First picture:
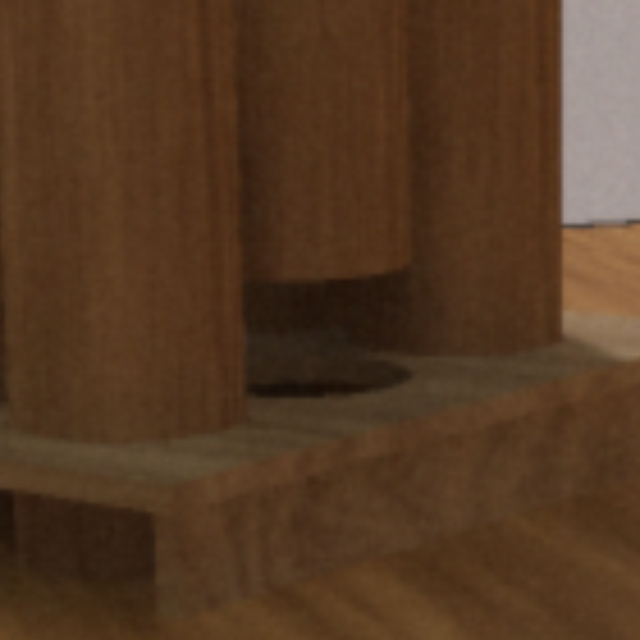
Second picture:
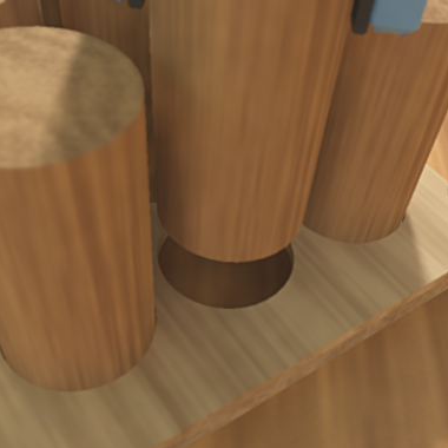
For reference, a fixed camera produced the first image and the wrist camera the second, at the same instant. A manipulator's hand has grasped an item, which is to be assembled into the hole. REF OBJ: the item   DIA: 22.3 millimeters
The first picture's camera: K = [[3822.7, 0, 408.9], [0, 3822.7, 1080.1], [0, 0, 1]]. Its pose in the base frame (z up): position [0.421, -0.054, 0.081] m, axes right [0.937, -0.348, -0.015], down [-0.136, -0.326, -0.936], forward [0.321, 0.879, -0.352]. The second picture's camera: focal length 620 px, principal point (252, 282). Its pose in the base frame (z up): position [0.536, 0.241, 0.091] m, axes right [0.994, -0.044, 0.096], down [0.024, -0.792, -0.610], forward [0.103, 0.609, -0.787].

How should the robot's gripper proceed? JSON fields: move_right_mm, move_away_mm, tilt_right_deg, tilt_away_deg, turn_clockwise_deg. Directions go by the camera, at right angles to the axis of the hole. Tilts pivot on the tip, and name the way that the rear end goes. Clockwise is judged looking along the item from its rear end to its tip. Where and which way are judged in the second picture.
{"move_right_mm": 0.0, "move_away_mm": 0.0, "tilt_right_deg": 0, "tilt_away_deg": 0, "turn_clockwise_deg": 0}
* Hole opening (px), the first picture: (300, 376)
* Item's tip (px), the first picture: (297, 263)
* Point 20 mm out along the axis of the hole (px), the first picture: (295, 171)
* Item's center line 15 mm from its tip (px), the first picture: (293, 107)
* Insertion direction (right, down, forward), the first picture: [0.01, 0.94, 0.35]
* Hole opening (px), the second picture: (226, 252)
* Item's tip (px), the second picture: (230, 205)
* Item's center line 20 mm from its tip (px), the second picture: (241, 92)
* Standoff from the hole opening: 11.1 mm
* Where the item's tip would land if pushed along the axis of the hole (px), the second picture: (226, 252)
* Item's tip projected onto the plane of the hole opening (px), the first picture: (300, 376)
